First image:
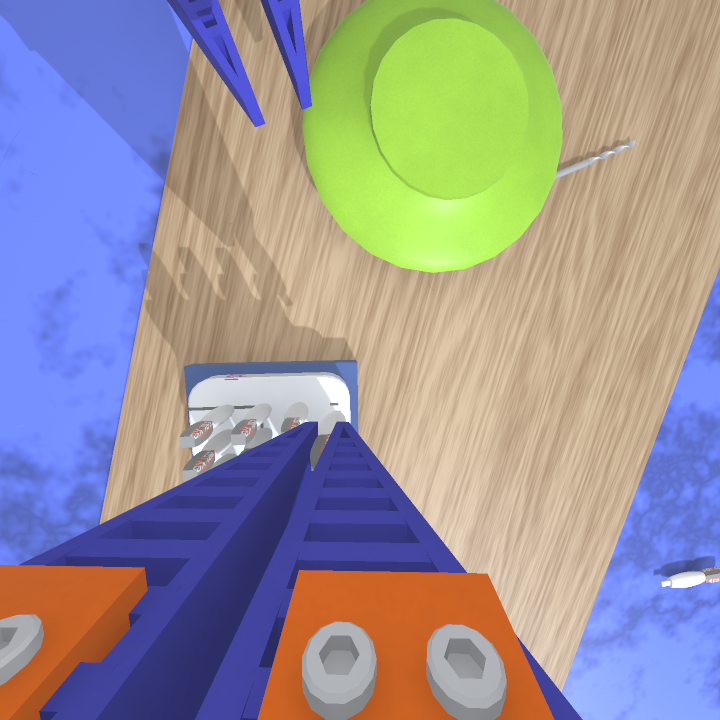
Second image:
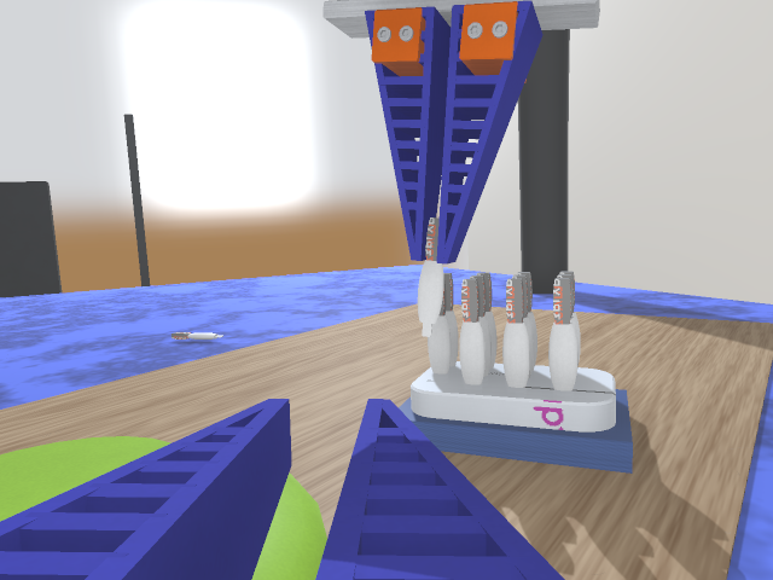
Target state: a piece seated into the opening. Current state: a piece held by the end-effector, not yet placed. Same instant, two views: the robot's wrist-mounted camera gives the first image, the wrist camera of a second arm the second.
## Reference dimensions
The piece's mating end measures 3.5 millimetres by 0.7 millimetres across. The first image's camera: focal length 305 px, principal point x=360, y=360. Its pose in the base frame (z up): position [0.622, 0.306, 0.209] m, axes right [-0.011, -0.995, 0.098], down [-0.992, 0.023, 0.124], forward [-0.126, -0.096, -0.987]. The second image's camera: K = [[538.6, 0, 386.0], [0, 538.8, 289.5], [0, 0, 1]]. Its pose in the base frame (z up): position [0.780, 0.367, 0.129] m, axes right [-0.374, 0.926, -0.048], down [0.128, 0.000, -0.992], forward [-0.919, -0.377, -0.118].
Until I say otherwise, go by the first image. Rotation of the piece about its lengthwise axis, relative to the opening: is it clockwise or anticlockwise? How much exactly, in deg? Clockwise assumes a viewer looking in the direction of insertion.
Hard to tell from this view: somewhere between 1.0° clockwise and 31.0° anticlockwise. I'd look again from closer, or from another side.
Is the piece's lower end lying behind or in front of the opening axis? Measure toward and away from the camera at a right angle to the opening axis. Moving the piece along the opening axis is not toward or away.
In front
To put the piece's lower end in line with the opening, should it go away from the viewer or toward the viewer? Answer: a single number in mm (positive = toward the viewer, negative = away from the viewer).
-1.8
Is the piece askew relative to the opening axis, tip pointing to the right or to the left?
Right
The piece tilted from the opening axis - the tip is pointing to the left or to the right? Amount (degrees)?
7.5° right
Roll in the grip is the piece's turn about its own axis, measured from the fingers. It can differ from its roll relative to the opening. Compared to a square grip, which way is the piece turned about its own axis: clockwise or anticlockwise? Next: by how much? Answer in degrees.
Unclear from this view: probably between 18.0° clockwise and 15.0° anticlockwise. A closer look or another angle would help.
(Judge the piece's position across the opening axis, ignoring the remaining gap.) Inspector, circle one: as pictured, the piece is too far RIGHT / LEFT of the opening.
Right
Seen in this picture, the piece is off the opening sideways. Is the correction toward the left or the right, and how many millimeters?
Toward the left, 1.1 mm
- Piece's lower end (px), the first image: x=337, y=411
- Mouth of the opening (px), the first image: x=334, y=404
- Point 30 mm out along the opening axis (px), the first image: x=335, y=425
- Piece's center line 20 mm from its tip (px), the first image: x=331, y=428
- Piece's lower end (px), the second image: x=426, y=336
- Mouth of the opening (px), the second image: x=432, y=380
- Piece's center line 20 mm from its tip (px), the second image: x=431, y=285
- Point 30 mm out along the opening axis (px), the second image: x=429, y=305
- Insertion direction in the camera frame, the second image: [0.05, 0.99, 0.12]
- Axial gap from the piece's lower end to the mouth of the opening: 18.1 mm
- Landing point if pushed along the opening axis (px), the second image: x=428, y=382
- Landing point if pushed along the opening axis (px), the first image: x=336, y=400
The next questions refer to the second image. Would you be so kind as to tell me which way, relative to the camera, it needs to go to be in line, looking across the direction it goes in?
Away from the camera
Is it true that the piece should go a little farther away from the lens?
Yes
